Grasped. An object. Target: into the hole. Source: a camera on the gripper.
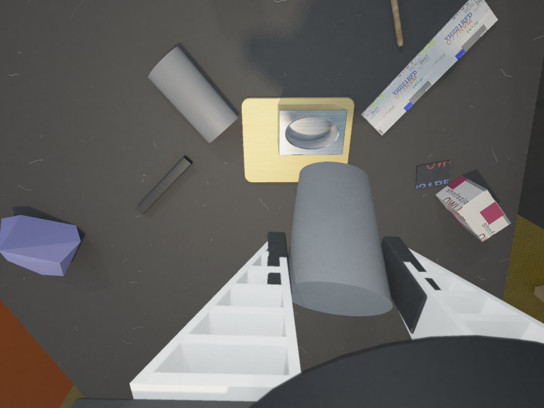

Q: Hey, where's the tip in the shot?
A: [333, 177]
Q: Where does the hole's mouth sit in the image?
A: [312, 133]
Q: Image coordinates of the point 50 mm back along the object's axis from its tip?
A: [335, 251]
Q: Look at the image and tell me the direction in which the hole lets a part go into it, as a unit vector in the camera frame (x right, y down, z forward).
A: [-0.01, -0.43, 0.90]
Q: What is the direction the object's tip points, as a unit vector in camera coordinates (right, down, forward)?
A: [0.15, -0.65, 0.75]
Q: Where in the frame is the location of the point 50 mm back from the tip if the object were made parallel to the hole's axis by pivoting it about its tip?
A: [363, 225]
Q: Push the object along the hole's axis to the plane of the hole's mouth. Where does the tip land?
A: [311, 141]
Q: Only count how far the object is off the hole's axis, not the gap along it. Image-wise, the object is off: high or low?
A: Low
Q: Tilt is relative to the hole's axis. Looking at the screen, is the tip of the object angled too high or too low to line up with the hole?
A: Too high
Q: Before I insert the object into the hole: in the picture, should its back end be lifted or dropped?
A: Lifted
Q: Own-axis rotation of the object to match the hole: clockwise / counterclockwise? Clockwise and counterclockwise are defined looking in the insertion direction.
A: Counterclockwise
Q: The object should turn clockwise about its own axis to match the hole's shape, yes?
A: No
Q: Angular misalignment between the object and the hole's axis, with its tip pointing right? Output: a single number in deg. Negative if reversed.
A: 9
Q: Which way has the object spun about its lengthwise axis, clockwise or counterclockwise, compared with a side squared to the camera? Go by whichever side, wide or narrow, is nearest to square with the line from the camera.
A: Clockwise
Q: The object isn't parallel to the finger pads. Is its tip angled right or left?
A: Right
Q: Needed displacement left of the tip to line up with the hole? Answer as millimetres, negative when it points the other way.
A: 0
